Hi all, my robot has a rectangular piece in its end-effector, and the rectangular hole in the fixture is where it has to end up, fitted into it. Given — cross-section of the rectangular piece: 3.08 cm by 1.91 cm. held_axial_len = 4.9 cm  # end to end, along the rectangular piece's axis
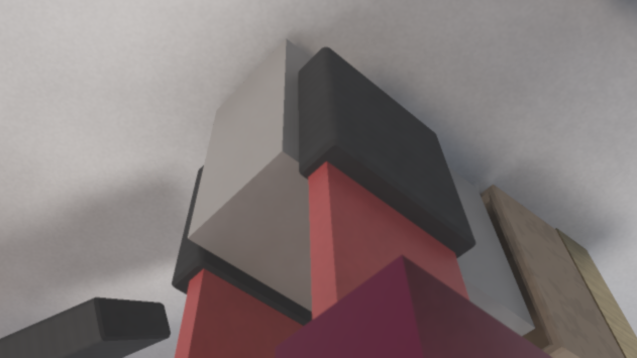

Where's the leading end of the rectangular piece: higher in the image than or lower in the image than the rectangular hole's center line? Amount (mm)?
0.9 mm higher
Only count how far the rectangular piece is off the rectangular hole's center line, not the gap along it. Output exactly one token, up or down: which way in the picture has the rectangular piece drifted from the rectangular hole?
up
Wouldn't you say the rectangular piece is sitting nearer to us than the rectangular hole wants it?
No
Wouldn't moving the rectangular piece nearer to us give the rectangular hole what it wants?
Yes
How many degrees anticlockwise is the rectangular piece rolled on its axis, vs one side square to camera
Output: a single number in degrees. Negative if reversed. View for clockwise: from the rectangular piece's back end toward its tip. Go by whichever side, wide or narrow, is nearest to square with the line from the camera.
-31
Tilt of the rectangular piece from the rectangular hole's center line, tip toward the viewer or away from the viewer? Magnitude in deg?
2° away
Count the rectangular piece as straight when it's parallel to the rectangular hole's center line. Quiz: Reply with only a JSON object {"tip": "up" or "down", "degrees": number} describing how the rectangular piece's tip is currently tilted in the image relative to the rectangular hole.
{"tip": "down", "degrees": 2}
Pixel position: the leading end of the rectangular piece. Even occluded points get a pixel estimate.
(459, 277)
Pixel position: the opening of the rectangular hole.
(469, 290)
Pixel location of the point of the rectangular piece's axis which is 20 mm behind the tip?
(380, 222)
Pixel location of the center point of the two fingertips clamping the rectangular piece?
(314, 153)
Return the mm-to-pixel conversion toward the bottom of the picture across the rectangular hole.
5.8
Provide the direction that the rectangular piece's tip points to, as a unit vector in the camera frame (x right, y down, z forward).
[0.75, 0.57, 0.33]
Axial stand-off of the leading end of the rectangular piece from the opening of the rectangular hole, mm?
1.9 mm
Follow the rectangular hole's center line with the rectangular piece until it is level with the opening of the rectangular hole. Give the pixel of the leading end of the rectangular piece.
(466, 282)
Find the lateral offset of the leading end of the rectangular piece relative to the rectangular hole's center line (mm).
1.6
